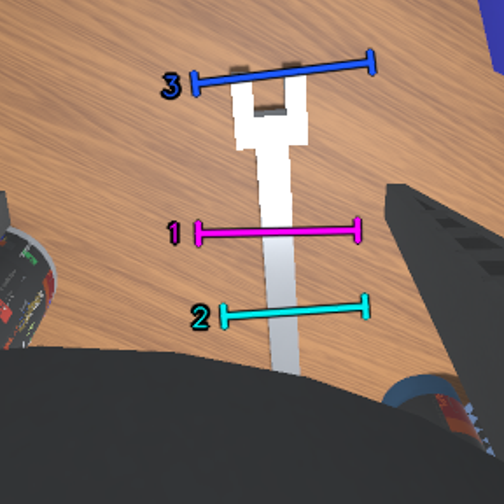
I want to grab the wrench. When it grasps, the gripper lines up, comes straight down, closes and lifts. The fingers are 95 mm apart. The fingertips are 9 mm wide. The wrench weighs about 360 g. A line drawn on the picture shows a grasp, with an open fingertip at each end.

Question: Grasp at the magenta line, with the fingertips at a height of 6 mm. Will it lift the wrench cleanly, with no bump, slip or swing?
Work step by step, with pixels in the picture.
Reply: Open fingertips: (198, 233) and (357, 230)
Way in: clear.
The fingers overlap it by 4 mm from their tips.
Width at the pads: 17 mm
Once gripped, the pads press on it head-on.
Weight: about 360 g
Center of mass: (277, 230), 1 mm horizontally from the middle of where it's gripped
The pads can hold that.
Answer: Yes
